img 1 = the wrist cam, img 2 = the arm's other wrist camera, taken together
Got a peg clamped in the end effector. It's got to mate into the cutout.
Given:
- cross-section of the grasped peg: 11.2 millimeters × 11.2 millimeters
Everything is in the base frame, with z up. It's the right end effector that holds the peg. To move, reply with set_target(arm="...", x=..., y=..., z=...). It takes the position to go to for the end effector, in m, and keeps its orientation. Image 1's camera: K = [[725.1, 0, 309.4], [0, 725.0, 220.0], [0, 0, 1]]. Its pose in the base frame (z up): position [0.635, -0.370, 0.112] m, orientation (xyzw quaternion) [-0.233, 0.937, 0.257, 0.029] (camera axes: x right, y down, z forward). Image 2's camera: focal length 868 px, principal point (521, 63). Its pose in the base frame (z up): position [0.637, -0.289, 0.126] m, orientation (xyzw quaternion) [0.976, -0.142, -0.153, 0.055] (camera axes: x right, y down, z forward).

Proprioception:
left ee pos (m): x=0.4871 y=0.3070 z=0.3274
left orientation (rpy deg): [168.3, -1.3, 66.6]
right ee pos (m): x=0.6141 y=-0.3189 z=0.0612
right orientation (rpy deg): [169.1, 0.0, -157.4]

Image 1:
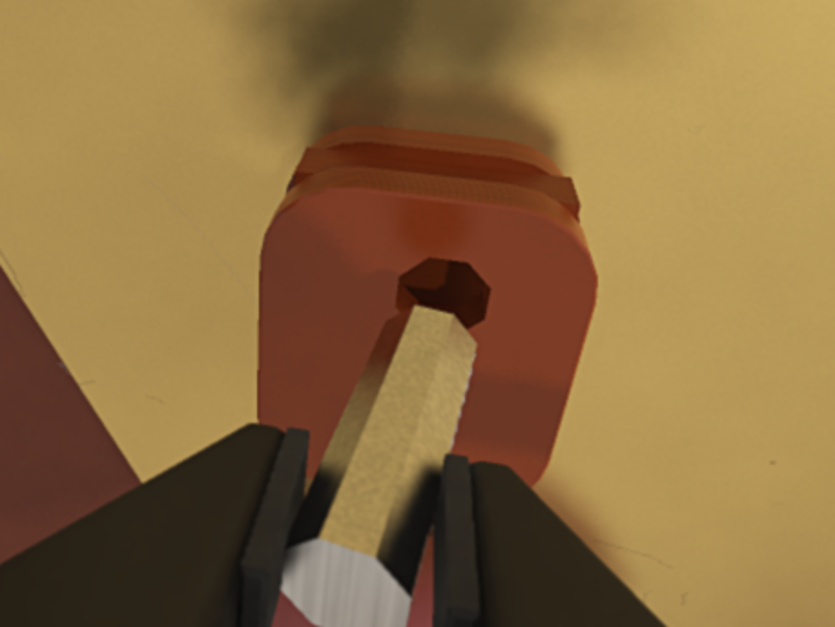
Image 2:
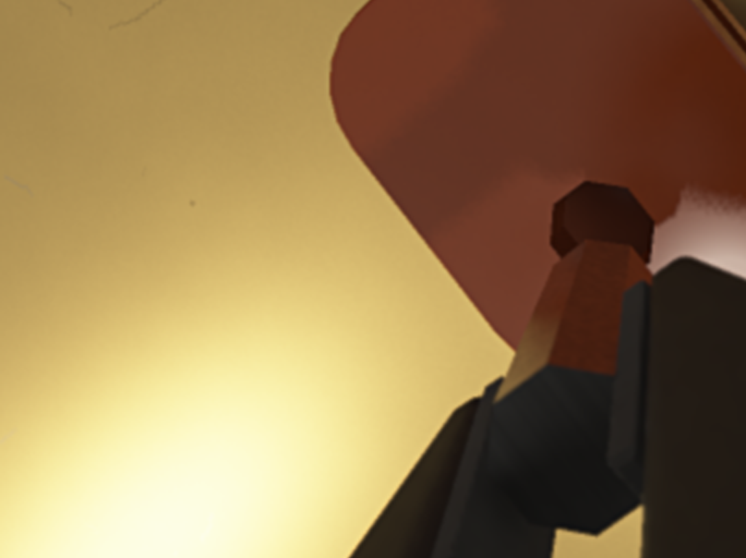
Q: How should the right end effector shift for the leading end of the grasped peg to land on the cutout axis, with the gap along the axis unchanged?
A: set_target(arm="right", x=0.6113, y=-0.3169, z=0.0612)
